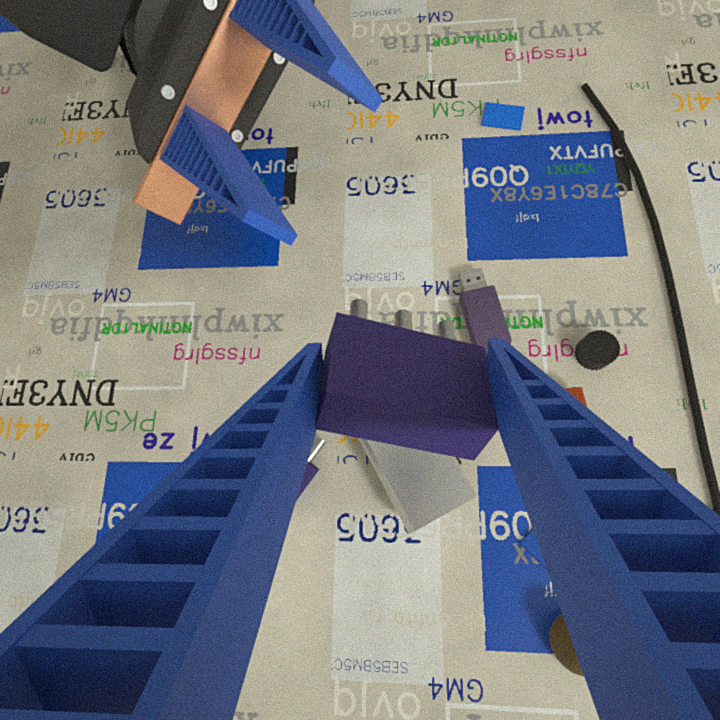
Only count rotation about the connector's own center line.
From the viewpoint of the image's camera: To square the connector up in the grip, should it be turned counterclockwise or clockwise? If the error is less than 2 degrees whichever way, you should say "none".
Counterclockwise
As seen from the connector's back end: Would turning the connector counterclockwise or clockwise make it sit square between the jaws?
Counterclockwise
